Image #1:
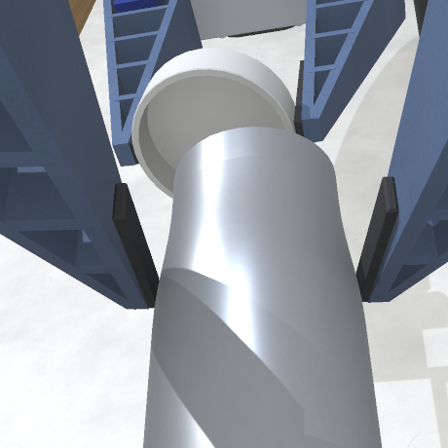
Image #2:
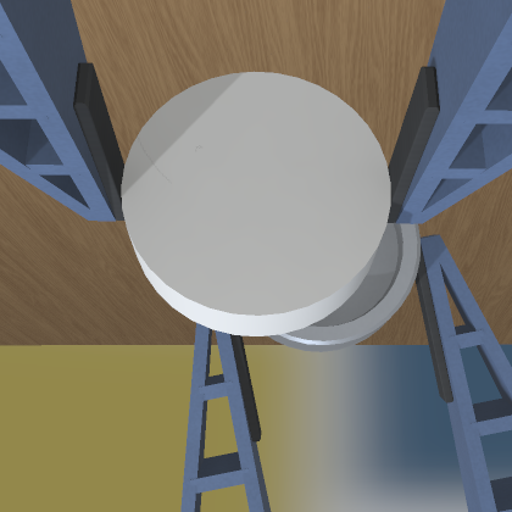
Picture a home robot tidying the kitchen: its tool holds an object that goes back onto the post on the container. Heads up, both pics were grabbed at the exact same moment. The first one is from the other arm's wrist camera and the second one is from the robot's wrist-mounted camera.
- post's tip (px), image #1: (255, 183)
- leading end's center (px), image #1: (213, 146)
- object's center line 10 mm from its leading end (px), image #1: (218, 128)
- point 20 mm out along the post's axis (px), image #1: (253, 128)
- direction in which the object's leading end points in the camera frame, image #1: [-0.08, 0.65, -0.75]
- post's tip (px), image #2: (321, 244)
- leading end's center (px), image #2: (256, 215)
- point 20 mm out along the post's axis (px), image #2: (323, 233)
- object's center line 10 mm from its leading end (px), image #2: (256, 192)
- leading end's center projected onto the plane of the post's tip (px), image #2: (261, 227)
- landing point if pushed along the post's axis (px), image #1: (212, 198)
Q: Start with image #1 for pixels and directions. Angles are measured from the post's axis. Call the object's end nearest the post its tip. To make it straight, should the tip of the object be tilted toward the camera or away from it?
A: The tip should be tilted 15° away from the camera.
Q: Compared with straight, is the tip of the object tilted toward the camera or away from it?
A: The tip is tilted 15° toward the camera.
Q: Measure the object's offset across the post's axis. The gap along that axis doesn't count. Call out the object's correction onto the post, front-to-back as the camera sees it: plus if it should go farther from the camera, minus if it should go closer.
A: -7 mm
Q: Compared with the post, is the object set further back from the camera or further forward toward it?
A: Further back
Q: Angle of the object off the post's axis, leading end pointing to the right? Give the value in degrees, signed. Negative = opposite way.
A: -7
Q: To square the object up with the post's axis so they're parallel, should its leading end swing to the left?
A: no
